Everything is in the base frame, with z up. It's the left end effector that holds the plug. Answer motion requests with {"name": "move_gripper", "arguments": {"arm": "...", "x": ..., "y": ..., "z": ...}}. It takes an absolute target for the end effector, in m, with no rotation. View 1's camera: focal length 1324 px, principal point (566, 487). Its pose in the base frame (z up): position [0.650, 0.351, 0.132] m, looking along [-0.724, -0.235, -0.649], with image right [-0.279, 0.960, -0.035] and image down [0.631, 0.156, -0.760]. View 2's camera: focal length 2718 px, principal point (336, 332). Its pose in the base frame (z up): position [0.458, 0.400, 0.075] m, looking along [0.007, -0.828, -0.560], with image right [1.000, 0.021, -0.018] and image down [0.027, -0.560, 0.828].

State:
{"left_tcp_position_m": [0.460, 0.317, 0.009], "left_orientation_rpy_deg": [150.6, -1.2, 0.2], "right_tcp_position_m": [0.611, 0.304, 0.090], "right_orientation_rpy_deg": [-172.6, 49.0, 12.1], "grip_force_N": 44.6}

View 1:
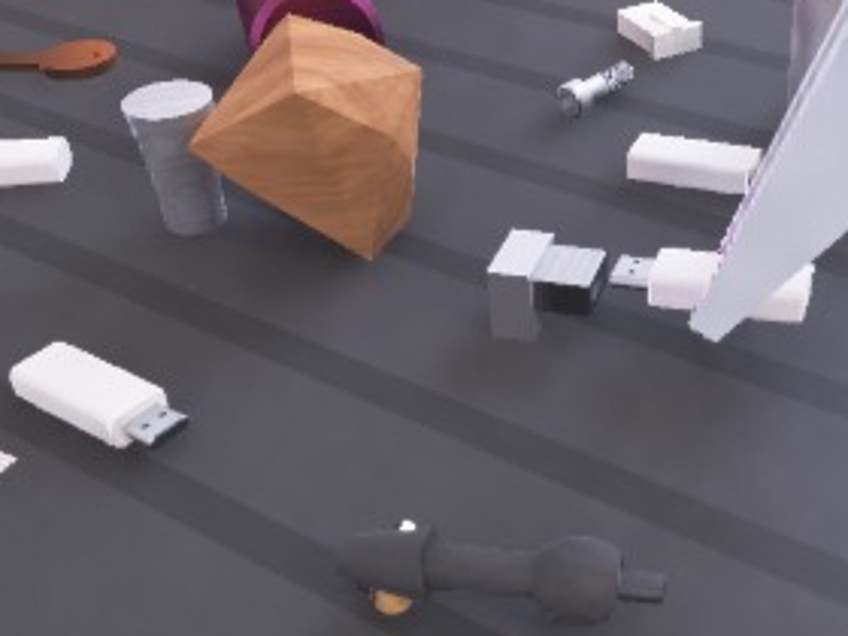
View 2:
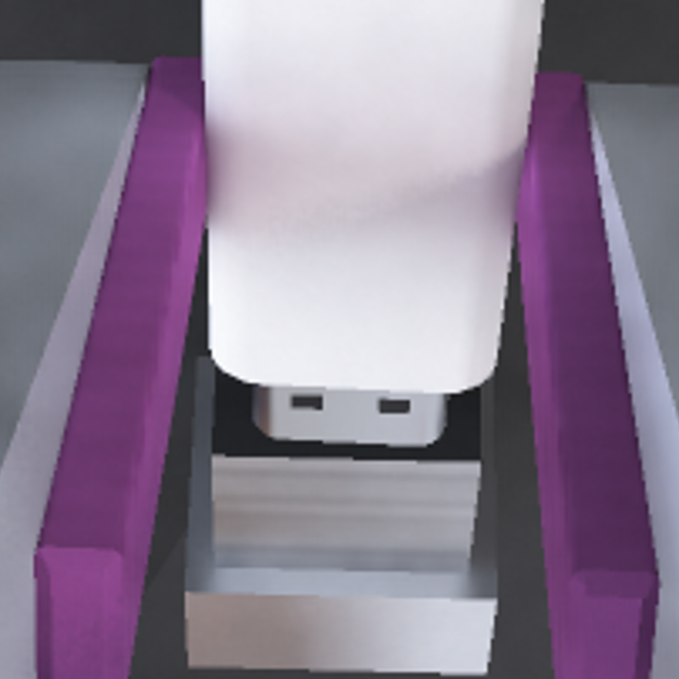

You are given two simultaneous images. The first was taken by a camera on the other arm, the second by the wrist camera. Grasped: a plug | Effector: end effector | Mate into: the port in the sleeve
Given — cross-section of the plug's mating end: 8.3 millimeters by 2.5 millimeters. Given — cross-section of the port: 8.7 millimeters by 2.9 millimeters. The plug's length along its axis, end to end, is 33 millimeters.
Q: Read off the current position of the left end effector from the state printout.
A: [0.460, 0.317, 0.009]

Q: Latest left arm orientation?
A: [150.6, -1.2, 0.2]

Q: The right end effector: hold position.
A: {"name": "move_gripper", "arguments": {"arm": "right", "x": 0.611, "y": 0.304, "z": 0.090}}
